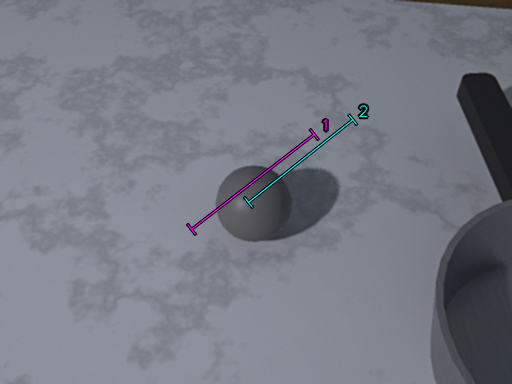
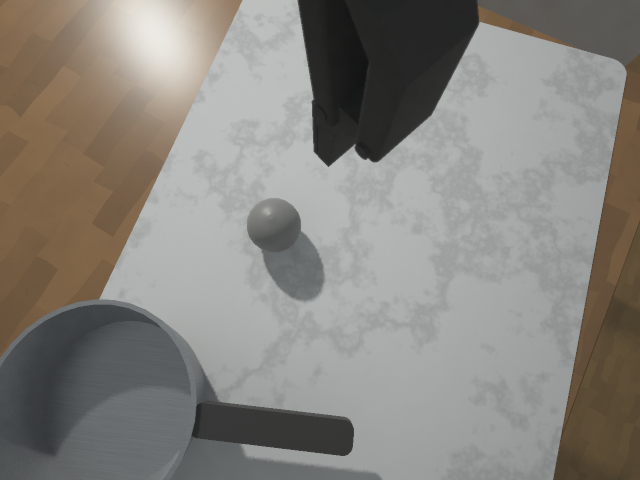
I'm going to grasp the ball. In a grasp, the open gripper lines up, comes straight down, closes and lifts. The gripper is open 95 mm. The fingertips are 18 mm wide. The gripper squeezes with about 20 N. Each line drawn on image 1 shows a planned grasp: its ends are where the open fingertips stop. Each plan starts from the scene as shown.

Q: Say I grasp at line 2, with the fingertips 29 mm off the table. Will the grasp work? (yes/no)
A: no

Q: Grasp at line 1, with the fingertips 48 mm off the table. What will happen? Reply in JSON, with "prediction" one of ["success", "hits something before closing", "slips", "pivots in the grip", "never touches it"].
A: {"prediction": "never touches it"}
